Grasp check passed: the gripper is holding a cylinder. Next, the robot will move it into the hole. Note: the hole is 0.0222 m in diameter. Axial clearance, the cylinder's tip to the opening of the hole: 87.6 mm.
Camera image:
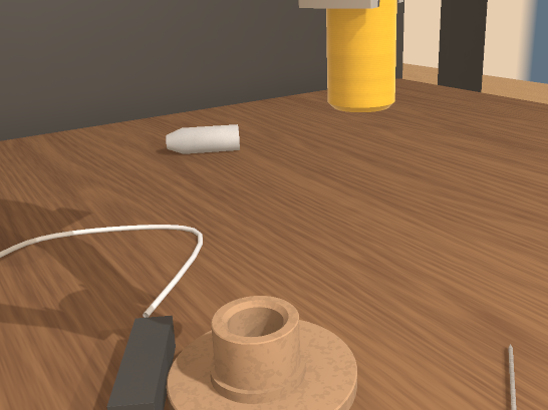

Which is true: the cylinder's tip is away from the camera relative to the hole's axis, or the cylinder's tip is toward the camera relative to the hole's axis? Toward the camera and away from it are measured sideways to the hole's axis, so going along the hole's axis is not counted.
Toward
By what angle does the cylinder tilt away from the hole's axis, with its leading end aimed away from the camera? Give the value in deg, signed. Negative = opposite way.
0
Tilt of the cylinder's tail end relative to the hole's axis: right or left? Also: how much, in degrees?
0 deg
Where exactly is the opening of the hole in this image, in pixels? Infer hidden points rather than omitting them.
(255, 317)
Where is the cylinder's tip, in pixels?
(361, 106)
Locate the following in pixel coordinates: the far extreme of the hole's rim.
(257, 302)
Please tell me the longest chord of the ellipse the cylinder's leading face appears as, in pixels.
55
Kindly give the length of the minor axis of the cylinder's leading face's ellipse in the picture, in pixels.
11
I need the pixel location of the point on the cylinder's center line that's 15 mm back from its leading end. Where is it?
(361, 58)
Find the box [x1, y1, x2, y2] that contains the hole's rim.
[227, 302, 283, 333]
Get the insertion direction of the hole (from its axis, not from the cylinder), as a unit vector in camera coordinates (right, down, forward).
[0.02, 0.95, 0.31]
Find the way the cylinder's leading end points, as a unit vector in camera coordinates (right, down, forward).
[0.02, 0.95, 0.31]
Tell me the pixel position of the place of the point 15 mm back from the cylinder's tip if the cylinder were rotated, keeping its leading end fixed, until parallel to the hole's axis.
(361, 58)
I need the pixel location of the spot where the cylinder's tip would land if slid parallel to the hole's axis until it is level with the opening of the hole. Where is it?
(360, 344)
